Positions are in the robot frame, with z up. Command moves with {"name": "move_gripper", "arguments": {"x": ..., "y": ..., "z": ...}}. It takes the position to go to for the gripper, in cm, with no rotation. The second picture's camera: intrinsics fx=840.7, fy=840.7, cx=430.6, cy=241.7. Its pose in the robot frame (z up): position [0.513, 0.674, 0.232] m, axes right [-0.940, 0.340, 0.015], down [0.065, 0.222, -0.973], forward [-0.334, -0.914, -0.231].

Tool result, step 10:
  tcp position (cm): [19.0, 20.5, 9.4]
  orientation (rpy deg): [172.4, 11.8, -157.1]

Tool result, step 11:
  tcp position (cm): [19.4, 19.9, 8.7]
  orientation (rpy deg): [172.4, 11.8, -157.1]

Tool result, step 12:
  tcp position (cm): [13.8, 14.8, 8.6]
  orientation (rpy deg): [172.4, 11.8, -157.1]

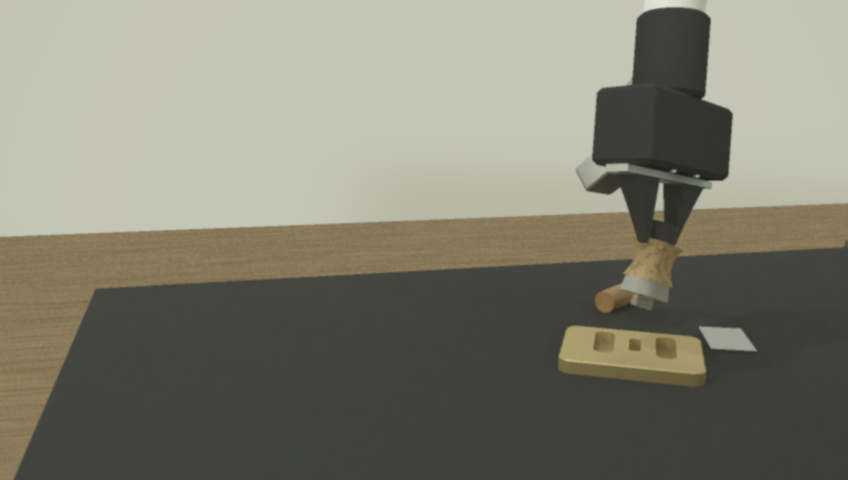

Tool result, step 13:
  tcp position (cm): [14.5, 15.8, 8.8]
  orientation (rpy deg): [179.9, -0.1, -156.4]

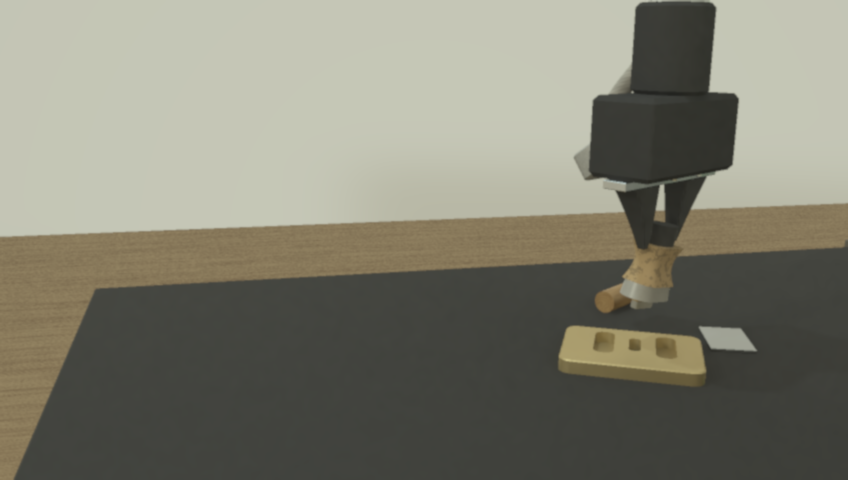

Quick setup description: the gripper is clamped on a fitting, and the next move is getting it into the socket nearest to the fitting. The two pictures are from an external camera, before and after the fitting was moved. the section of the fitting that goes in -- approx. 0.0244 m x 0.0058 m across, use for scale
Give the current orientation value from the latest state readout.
[179.9, -0.1, -156.4]

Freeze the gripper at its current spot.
{"name": "move_gripper", "arguments": {"x": 14.5, "y": 15.8, "z": 8.8}}
